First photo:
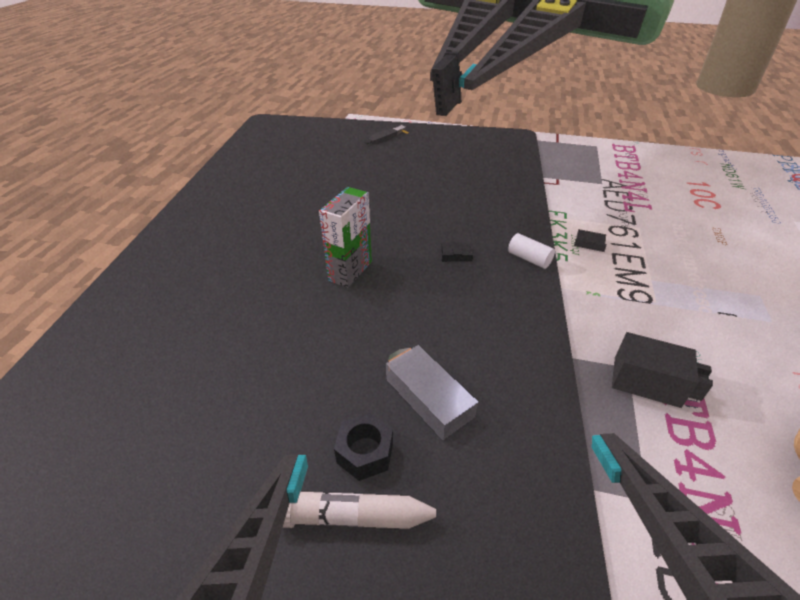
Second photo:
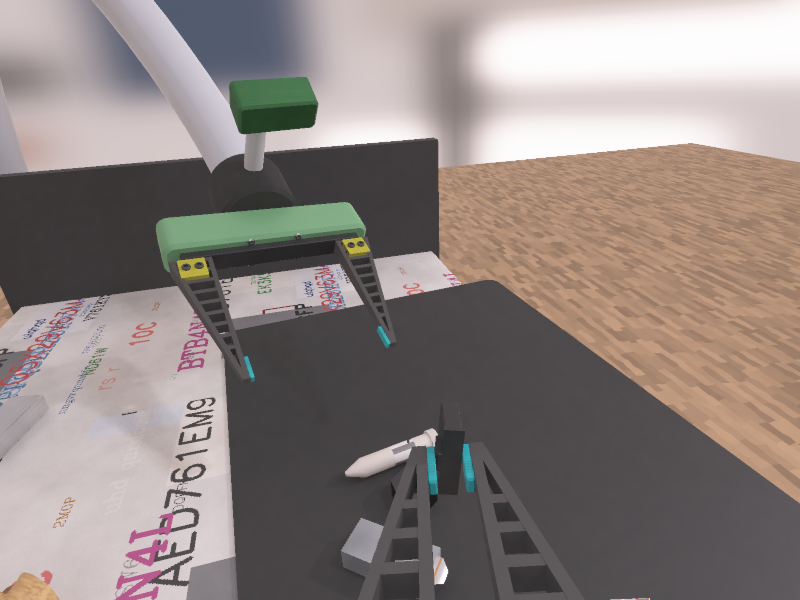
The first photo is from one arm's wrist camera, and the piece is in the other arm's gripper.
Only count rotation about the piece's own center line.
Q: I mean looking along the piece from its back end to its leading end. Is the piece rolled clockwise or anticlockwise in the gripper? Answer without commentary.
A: Clockwise
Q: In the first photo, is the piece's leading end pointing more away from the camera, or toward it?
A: Toward
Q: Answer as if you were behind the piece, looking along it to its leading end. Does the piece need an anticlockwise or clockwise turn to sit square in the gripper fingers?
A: Anticlockwise
